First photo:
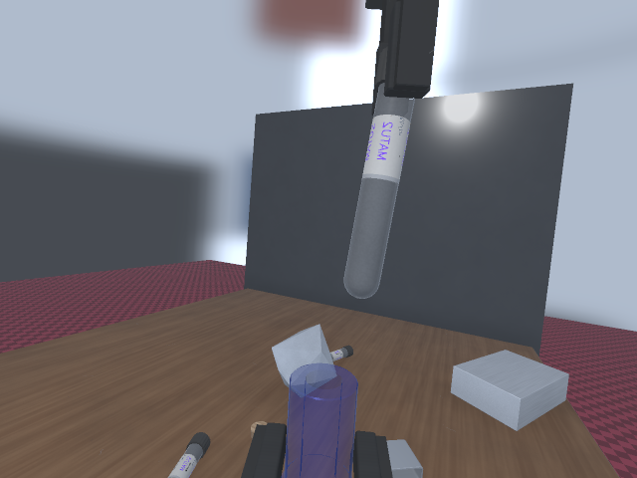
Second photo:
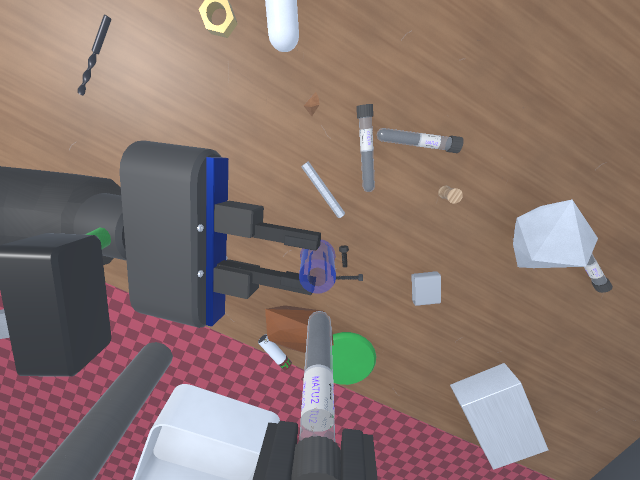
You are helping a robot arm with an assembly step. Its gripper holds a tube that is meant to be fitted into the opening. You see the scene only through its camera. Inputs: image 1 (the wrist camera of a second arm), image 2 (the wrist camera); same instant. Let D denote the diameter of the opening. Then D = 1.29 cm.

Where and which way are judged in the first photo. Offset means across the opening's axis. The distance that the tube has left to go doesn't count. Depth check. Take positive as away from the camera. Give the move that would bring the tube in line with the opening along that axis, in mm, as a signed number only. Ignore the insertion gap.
-2.9
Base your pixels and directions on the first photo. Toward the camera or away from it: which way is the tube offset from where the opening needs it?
Away
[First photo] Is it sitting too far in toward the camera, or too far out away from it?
Too far out away from it
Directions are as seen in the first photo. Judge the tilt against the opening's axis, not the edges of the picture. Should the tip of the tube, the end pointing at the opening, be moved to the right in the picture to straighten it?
Yes
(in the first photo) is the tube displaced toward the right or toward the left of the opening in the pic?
toward the right
